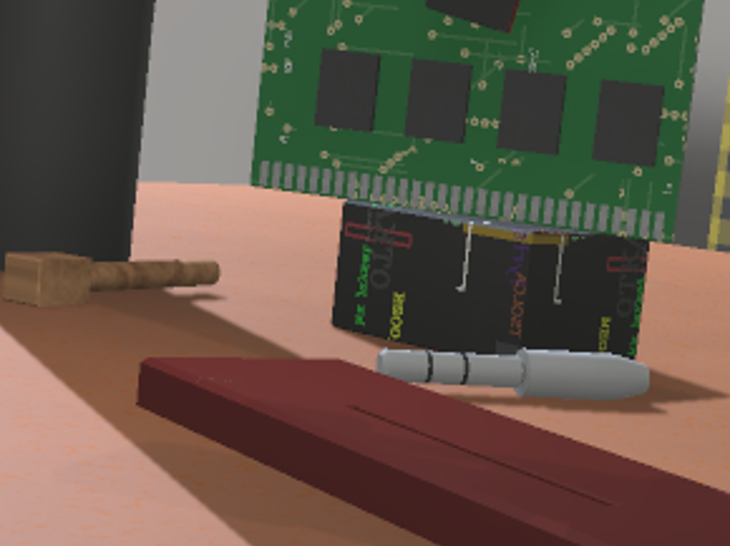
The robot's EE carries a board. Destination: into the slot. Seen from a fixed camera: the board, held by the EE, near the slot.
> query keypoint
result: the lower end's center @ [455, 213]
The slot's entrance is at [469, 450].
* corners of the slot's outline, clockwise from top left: [349, 407], [360, 406], [615, 503], [603, 503]
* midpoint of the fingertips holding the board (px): [476, 23]
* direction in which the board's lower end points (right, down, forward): [-0.12, 0.99, 0.12]
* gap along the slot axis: 32 mm
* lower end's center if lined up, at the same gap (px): [495, 221]
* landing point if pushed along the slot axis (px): [430, 435]
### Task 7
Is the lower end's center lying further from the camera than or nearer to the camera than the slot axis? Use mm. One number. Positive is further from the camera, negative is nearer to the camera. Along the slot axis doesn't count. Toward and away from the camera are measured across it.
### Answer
8
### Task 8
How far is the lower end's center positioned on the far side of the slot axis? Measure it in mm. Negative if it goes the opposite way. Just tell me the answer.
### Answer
8
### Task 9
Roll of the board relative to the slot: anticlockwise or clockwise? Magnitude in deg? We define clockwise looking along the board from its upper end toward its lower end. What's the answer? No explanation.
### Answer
anticlockwise, 36°
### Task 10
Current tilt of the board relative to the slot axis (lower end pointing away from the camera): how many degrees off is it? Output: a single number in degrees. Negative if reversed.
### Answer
-1
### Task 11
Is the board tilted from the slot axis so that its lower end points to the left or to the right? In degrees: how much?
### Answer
0°
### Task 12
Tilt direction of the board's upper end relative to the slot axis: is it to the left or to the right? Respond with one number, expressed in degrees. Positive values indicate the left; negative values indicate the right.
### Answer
0
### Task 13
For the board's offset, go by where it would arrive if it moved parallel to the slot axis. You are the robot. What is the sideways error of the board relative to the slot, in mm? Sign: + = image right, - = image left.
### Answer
-6 mm
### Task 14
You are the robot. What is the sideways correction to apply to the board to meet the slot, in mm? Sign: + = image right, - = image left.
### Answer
+6 mm
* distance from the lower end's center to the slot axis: 10 mm
